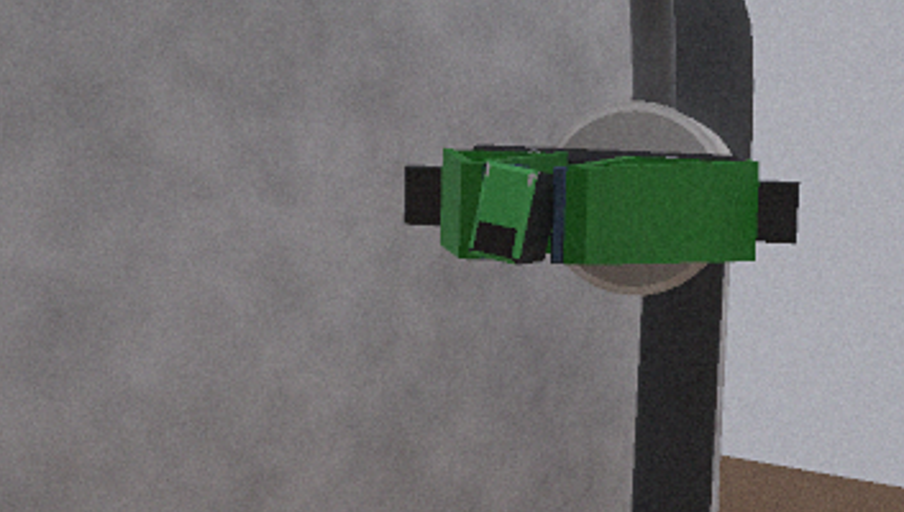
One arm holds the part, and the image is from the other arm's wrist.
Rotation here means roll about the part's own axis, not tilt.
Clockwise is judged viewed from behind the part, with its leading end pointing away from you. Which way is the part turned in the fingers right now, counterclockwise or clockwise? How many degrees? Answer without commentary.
Counterclockwise, 9.6°
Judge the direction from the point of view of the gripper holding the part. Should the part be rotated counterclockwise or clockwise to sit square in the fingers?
Clockwise
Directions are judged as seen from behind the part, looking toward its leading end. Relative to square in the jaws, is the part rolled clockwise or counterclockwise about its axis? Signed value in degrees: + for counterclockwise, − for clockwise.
9.6
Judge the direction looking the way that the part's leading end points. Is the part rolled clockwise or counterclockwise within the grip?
Counterclockwise
